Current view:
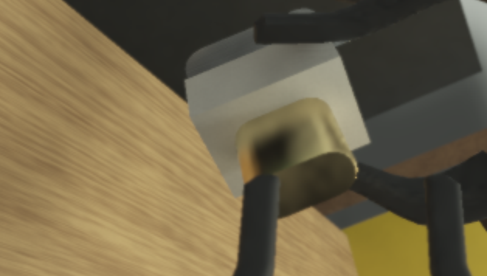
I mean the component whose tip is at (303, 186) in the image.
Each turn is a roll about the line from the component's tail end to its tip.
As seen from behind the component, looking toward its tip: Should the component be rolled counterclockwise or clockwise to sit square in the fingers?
Counterclockwise
